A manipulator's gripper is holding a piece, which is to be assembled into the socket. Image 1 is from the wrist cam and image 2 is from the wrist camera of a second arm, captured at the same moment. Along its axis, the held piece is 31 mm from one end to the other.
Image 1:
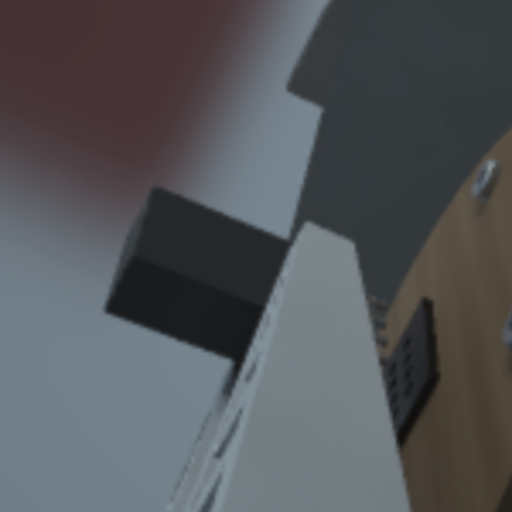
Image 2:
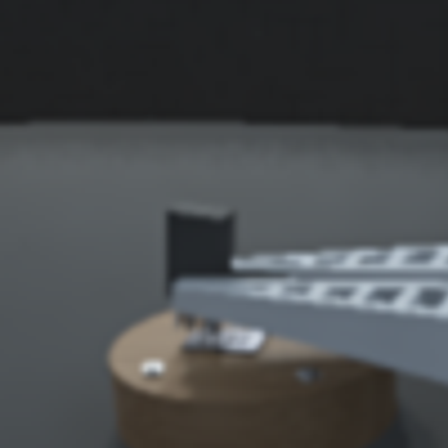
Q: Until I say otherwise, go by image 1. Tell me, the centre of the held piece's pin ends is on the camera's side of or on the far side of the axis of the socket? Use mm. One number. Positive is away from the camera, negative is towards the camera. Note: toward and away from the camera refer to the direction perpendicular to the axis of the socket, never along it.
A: +6.1
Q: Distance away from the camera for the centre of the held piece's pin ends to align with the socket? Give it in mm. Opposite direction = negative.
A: -6.1
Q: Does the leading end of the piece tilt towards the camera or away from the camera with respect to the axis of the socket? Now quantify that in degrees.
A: away, 5°
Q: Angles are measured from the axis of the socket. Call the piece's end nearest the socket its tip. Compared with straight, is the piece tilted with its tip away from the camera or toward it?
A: It's tilted with its tip away from the camera.
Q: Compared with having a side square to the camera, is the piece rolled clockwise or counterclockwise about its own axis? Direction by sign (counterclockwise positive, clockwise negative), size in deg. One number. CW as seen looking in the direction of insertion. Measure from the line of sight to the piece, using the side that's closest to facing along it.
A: -33
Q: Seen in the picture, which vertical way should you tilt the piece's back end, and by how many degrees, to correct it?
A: Up, 2°
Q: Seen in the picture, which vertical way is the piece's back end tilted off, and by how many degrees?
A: Down, 2°
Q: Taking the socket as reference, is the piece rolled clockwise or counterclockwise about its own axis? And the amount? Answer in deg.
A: clockwise, 8°
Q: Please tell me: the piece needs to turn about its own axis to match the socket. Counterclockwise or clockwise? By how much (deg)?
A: counterclockwise, 8°
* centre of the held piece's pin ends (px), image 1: [378, 344]
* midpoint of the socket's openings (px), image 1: [400, 378]
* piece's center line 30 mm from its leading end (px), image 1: [139, 249]
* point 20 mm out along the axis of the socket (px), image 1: [239, 308]
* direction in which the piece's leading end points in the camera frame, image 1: [0.87, 0.41, 0.28]
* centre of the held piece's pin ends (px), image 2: [198, 329]
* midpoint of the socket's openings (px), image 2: [224, 338]
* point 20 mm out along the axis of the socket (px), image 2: [218, 263]
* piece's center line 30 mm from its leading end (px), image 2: [201, 215]
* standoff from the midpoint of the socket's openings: 2.6 mm
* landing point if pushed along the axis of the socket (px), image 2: [199, 338]
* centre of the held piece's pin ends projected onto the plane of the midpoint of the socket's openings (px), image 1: [398, 353]
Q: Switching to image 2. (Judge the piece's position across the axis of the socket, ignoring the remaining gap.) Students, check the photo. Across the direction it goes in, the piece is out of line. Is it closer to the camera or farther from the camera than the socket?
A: Farther
